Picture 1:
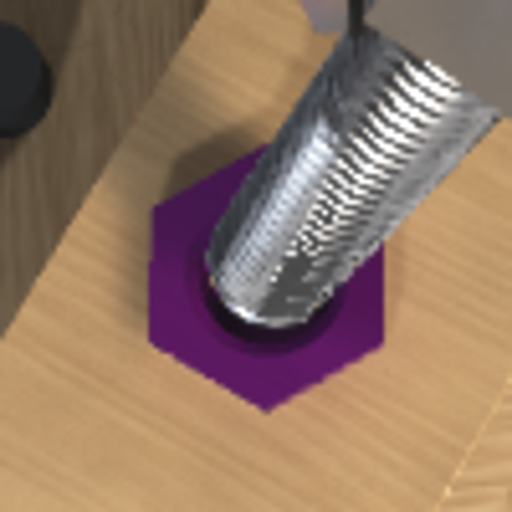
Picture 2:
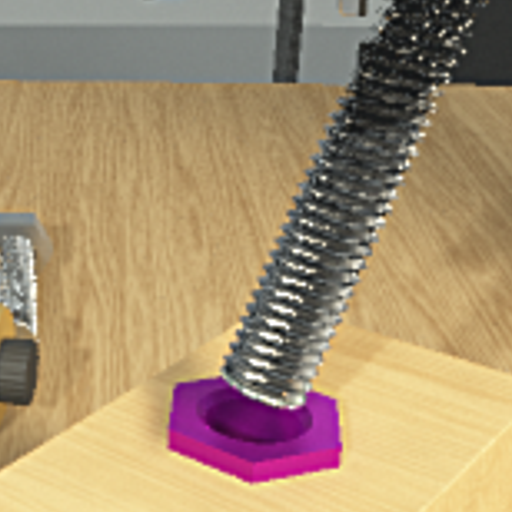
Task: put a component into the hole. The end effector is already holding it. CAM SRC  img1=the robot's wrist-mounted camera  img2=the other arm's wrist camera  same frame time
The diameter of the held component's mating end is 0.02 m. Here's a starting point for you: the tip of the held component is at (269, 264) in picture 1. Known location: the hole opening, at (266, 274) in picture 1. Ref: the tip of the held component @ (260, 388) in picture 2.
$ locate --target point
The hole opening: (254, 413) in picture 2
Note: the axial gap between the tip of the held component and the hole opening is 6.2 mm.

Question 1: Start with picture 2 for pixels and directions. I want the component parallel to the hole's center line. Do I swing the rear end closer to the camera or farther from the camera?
Closer
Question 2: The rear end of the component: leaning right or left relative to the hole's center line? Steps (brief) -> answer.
Tip at (260, 388)
50 mm back along its center line: (352, 179)
If it were straight, that would be at (278, 173)
The difference has a component of 75.9 px right
At about 5.06 px/mm, that's 75.9 / 5.06 = 15.0 mm
Its rear end leans asin(15.0 / 50) = 17° that way, so its tip points left
Final answer: Right
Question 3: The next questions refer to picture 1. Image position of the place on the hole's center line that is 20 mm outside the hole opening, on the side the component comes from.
(257, 251)
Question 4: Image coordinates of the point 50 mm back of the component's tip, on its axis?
(372, 136)
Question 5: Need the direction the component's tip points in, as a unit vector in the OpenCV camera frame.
[-0.30, 0.26, 0.92]
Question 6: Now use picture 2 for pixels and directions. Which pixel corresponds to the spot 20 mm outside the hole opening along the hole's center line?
(260, 332)
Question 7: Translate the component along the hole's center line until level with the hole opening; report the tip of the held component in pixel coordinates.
(257, 413)
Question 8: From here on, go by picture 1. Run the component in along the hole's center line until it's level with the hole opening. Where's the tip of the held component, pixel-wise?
(271, 271)
